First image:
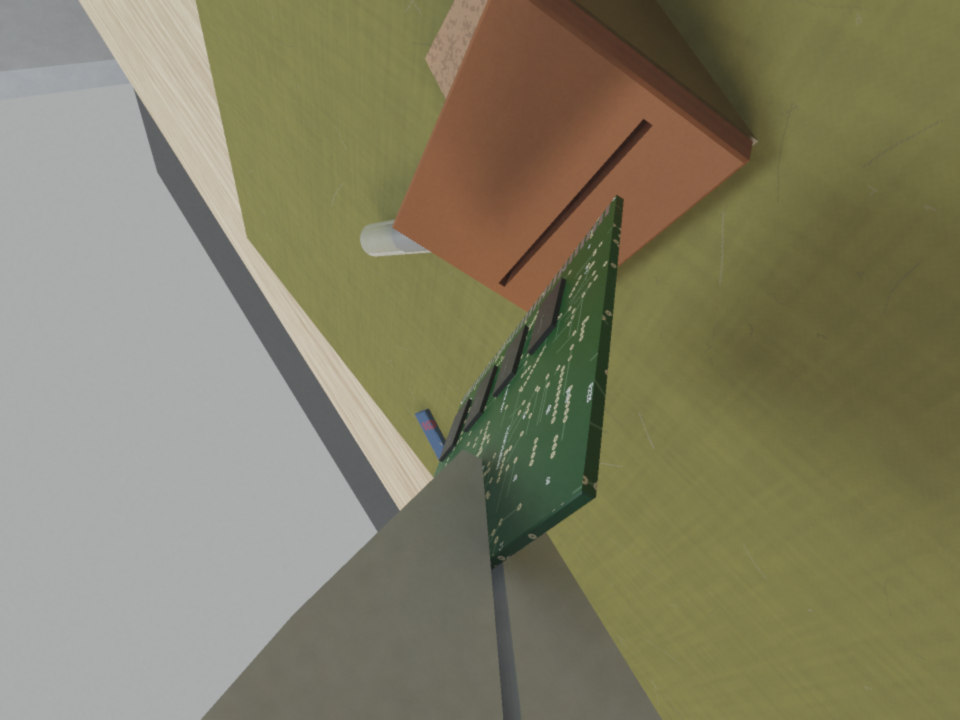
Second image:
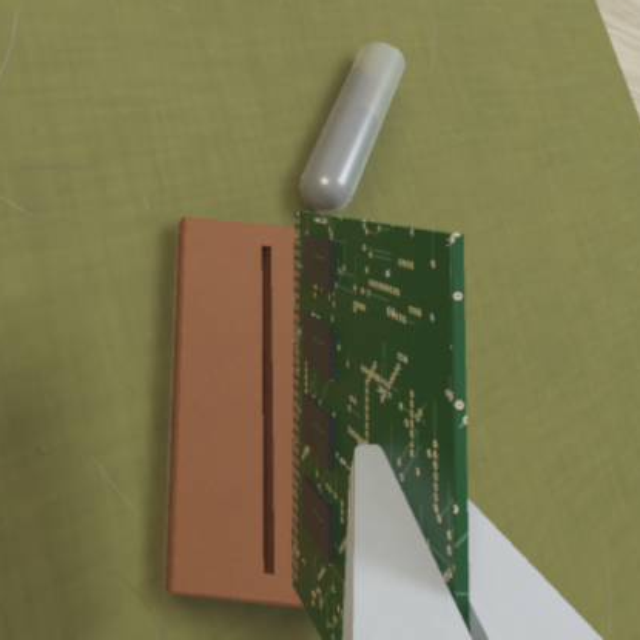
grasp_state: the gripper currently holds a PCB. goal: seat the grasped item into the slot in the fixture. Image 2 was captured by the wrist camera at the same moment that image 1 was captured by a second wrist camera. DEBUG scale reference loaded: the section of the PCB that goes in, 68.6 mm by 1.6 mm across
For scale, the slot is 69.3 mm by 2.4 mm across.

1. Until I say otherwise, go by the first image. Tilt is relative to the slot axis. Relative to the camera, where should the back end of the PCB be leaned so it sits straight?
Away from the camera

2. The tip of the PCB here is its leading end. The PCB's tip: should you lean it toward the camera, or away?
toward

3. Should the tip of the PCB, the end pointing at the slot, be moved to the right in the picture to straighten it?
Yes

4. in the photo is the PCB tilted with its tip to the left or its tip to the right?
left

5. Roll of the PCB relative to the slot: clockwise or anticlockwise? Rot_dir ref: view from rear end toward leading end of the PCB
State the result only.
anticlockwise

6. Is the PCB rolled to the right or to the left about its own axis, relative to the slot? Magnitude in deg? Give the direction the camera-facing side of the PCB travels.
left, 3°
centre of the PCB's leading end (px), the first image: [527, 317]
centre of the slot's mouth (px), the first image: [558, 222]
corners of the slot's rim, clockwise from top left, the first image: [641, 120], [651, 127], [505, 286], [499, 282]
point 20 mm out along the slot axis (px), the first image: [533, 278]
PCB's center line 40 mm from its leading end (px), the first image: [486, 457]
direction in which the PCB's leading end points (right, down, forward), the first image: [0.24, -0.66, 0.71]
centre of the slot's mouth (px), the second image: [267, 397]
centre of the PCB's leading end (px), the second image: [296, 392]
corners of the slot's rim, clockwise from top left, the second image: [261, 247], [271, 248], [274, 571], [263, 570]
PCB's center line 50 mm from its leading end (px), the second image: [408, 497]
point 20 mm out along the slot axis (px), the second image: [292, 393]
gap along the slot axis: 31.2 mm
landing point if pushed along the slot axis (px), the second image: [257, 398]
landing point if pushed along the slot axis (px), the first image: [566, 226]
